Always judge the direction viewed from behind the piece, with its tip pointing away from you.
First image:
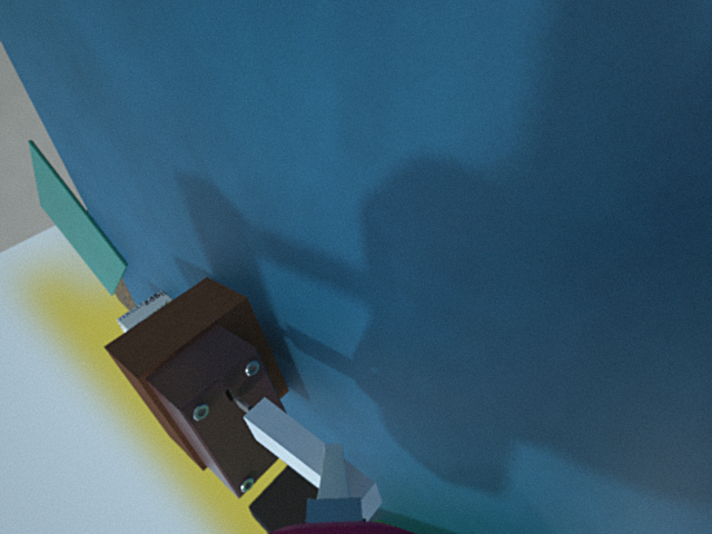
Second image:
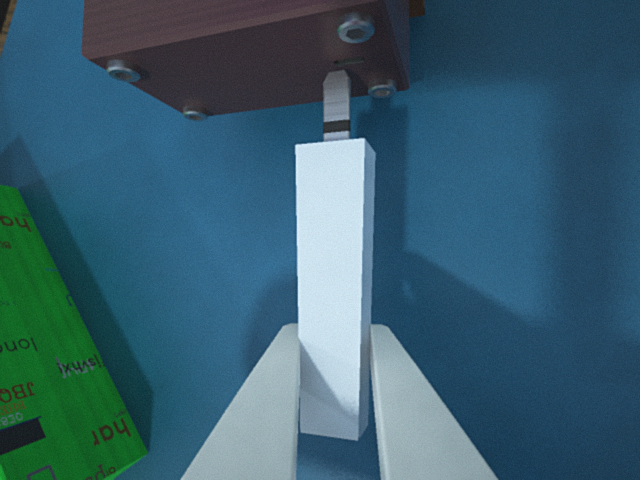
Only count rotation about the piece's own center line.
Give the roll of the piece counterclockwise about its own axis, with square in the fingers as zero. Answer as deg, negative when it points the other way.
19
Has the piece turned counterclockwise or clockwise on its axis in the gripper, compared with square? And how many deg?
Counterclockwise, 19°
